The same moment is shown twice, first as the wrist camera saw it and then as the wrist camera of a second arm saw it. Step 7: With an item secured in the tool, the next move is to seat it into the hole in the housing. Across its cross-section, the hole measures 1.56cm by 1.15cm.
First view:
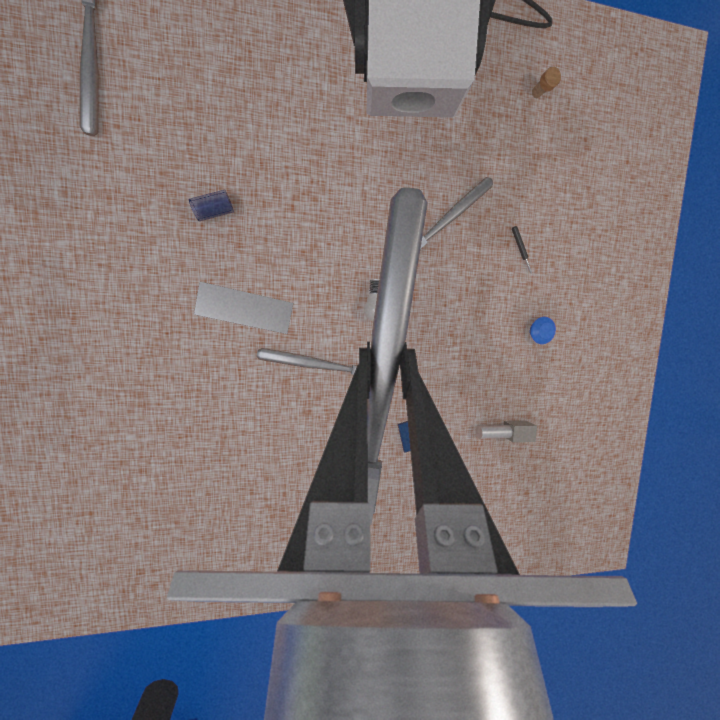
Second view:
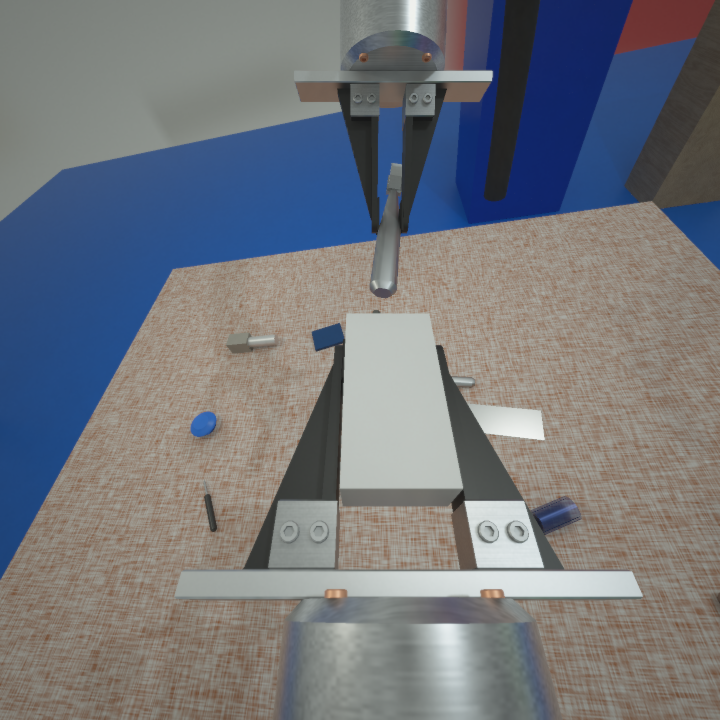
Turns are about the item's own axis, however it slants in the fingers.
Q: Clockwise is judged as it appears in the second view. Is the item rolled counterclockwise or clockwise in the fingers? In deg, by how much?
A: Clockwise, 6°

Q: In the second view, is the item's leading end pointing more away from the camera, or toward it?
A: Toward

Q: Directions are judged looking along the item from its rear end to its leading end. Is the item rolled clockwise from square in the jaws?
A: No
